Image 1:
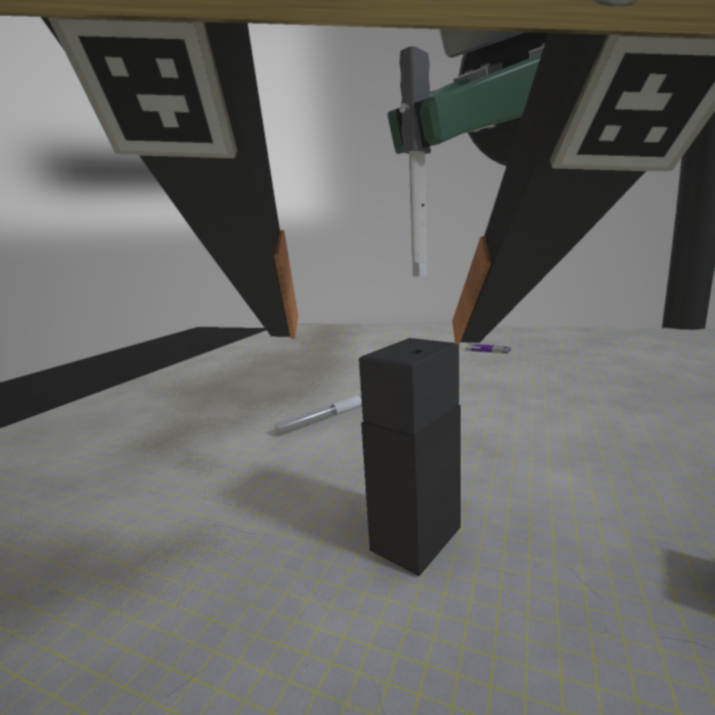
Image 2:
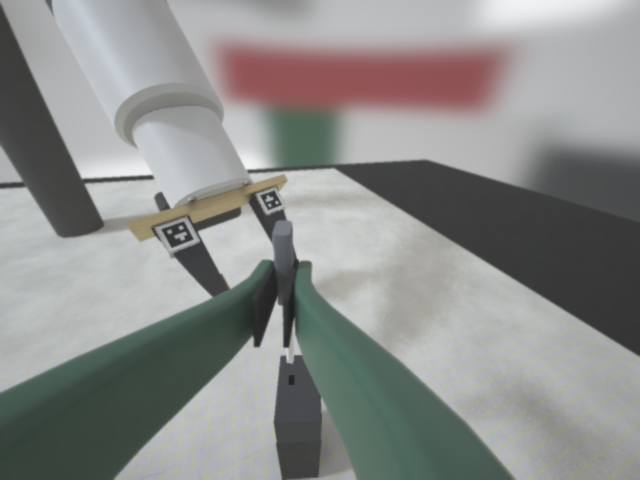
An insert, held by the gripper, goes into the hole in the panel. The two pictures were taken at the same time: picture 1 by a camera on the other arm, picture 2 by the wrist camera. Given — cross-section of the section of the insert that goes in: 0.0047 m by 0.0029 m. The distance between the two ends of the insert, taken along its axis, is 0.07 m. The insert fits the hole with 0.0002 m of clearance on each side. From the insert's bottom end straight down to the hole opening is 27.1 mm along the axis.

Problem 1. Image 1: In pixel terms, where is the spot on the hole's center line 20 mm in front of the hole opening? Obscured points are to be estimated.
[415, 297]

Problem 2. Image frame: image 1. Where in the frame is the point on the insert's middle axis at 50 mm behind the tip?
[416, 121]

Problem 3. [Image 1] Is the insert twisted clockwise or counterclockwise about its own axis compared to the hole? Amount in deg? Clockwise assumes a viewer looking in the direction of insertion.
Can't tell exactly from this view: somewhere between 25 deg clockwise and 3 deg counterclockwise. A closer look or another angle would help.

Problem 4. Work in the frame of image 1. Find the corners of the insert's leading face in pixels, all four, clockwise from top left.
[412, 276], [420, 275], [426, 275], [419, 276]

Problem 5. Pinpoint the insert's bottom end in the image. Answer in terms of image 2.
[290, 358]

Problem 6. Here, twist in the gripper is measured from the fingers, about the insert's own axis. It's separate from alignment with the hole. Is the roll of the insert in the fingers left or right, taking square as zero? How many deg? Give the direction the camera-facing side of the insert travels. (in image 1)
Hard to tell from this view: somewhere between 15 deg left and 13 deg right. A closer look or another angle would help.

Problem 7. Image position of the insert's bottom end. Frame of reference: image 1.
[419, 275]

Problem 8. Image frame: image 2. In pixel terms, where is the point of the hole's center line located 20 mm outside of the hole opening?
[290, 358]

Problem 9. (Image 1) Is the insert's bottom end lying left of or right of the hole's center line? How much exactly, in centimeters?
Right, 0.19 cm

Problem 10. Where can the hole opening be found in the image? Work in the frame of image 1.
[416, 351]

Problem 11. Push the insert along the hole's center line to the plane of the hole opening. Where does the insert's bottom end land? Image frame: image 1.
[421, 348]

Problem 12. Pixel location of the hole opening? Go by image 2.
[291, 379]

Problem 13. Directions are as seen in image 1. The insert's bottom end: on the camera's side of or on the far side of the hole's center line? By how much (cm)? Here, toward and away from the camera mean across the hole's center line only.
Far side, 0.42 cm

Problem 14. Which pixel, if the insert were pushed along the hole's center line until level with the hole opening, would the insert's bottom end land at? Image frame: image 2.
[292, 388]
